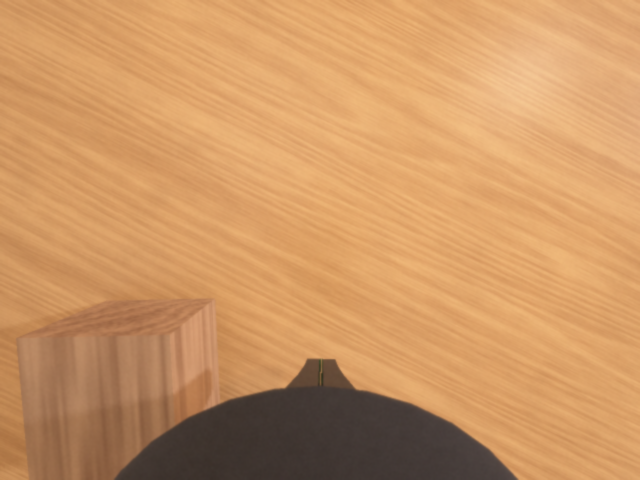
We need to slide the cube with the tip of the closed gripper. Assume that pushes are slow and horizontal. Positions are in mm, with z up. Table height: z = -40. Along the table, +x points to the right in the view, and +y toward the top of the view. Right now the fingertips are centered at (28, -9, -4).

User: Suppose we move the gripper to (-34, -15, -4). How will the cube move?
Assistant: It slides along with almost no turn.

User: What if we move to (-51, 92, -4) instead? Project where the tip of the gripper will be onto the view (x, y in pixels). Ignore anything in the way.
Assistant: (106, 103)

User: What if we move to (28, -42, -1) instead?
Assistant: (320, 453)

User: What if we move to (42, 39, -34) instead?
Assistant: (352, 238)

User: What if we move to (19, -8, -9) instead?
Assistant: (298, 359)

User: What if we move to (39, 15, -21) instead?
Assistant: (347, 297)
